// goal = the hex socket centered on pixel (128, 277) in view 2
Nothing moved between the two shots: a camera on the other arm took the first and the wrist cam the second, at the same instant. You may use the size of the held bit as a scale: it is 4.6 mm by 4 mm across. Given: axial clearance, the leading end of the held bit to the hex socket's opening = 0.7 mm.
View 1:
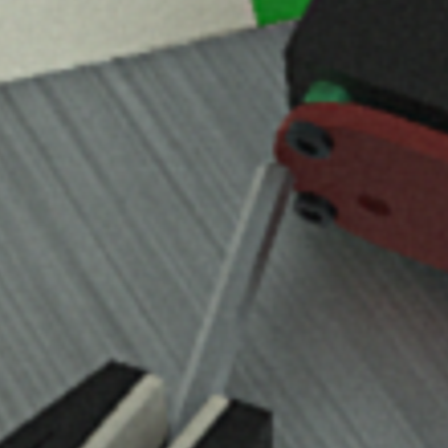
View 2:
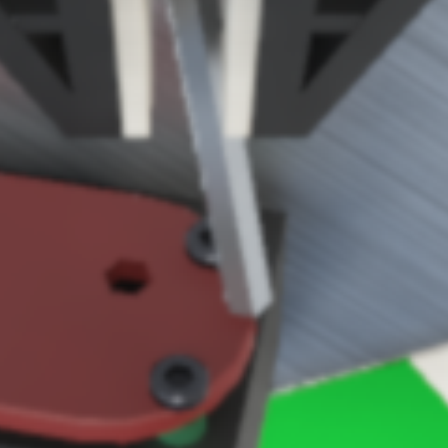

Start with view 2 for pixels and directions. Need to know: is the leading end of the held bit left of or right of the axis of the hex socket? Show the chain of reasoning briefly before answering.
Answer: Tip at [248, 299], hex socket at [128, 277]
Gap along the axis ≈ 0.7 mm
Pushed straight in, it lands at [248, 304]
Its miss has a component of 120.5 px right
Scale that way ≈ 10.62 px/mm
Offset = 120.5 / 10.62 = 11.3 mm
=> Right
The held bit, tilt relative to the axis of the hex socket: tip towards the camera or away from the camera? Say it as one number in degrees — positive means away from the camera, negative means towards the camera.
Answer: 2
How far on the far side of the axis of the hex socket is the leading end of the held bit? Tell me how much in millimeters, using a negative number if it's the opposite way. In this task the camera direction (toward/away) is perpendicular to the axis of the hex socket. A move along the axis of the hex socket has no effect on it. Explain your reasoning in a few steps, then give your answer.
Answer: View 2: tip at [248, 299], hex socket at [128, 277]
View 1: tip at [277, 171], hex socket at [374, 205]
Let g be the gap along the axis, d the offset away from view 2's camera, and s the offset to the right in view 2
s ≈ 11.4 mm
In view 2 it looks -2.4 mm out along the axis: 0.63 g + 0.78 d - 0.03 s = -2.4
In view 1 it looks 1.3 mm out along the axis: 0.91 g + 0.38 d + 0.16 s = 1.3
Solving: g = 0.8 mm, d = -3.3 mm
=> -3.3
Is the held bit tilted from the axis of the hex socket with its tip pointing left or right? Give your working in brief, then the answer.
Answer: Tip at [248, 299]
30 mm back along its center line: [208, 83]
If it were straight, that would be at [258, 74]
The difference has a component of 49.8 px left
At about 12.01 px/mm, that's 49.8 / 12.01 = 4.1 mm
Its back end leans asin(4.1 / 30) = 8° that way, so its tip points right
=> Right
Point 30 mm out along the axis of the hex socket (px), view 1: [266, 432]
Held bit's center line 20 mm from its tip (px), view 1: [225, 321]
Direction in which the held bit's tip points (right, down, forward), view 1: [0.23, -0.80, 0.56]
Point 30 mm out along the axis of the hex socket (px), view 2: [123, 52]
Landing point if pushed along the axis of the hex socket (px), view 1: [279, 166]
